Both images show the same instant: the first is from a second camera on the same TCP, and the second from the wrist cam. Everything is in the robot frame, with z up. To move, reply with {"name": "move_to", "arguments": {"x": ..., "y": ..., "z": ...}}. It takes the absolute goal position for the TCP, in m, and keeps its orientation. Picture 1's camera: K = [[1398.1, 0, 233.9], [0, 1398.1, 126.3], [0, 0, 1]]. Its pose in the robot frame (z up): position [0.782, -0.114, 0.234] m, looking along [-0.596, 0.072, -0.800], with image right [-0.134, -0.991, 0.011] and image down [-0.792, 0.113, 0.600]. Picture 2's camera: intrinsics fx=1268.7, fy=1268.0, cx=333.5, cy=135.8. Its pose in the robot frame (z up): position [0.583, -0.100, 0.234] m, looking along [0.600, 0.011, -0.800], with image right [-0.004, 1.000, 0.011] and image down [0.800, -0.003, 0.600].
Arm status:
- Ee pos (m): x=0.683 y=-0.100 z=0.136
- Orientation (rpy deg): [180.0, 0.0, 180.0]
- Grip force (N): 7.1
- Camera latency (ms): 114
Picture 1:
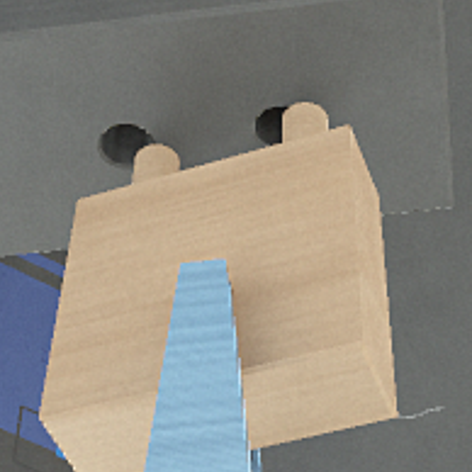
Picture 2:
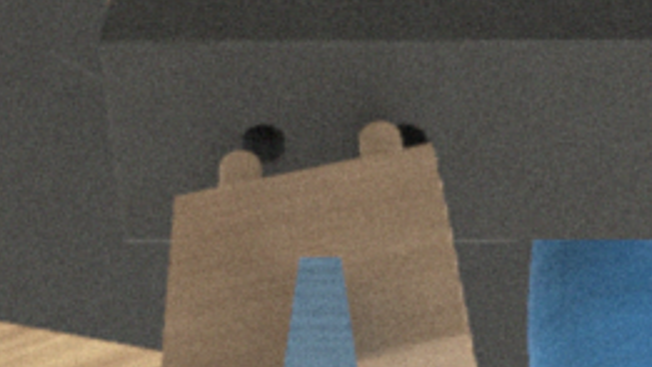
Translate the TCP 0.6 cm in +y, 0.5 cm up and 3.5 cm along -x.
{"name": "move_to", "arguments": {"x": 0.648, "y": -0.094, "z": 0.141}}
